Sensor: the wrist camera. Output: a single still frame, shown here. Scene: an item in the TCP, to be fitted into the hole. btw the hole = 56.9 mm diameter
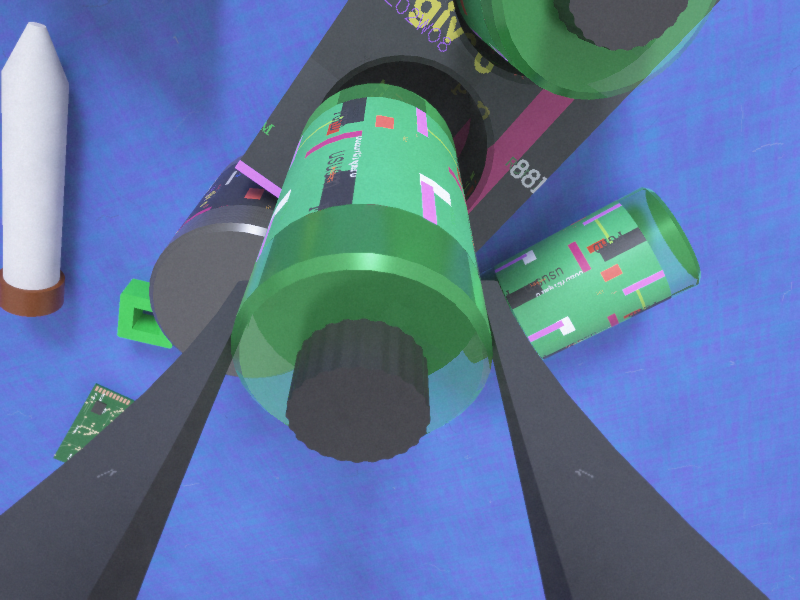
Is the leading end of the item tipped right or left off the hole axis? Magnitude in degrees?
2° right
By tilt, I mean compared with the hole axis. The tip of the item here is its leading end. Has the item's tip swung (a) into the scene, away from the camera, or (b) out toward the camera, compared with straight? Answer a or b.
b
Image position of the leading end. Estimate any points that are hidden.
(377, 161)
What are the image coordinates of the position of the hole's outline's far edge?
(403, 233)
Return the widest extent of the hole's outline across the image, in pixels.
173
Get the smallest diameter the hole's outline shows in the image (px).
170
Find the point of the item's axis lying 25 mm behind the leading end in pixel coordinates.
(374, 197)
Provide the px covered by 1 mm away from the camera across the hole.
3.0
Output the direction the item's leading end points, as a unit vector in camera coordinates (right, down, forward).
[0.00, -0.61, 0.79]
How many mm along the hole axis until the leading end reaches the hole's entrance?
6.4 mm
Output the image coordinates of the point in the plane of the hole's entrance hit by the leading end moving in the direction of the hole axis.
(377, 155)
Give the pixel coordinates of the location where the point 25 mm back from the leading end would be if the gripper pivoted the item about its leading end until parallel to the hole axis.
(376, 188)
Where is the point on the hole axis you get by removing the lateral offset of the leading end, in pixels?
(402, 160)
